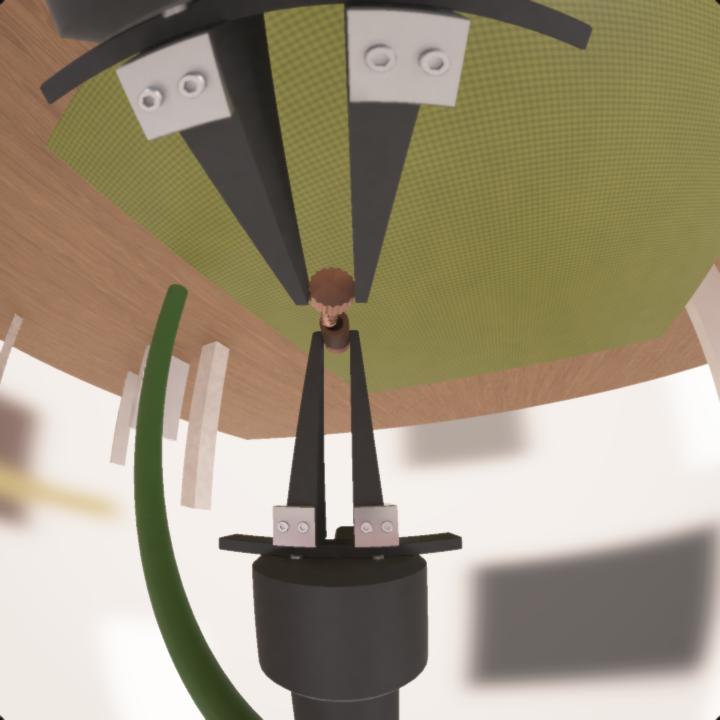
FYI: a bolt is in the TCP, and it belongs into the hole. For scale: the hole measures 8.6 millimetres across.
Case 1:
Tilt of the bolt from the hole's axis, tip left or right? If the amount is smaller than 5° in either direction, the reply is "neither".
Left
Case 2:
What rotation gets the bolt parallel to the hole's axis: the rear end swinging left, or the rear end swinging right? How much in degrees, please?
Left, 8°
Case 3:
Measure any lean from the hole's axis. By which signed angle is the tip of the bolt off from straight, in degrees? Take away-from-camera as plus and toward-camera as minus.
+3°
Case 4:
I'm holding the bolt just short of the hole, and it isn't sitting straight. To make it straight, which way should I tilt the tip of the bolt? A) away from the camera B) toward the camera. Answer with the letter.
B
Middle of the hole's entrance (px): (334, 322)
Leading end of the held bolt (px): (328, 319)
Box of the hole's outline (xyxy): [325, 314, 342, 329]
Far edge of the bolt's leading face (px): (327, 312)
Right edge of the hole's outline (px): (342, 320)
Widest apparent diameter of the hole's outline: 18 px
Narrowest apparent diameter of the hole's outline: 15 px
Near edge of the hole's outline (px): (335, 329)
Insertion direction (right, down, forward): [0.01, 0.36, 0.93]
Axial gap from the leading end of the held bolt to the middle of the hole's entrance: 3 mm
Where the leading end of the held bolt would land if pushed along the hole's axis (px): (329, 322)
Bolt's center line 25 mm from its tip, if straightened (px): (323, 290)
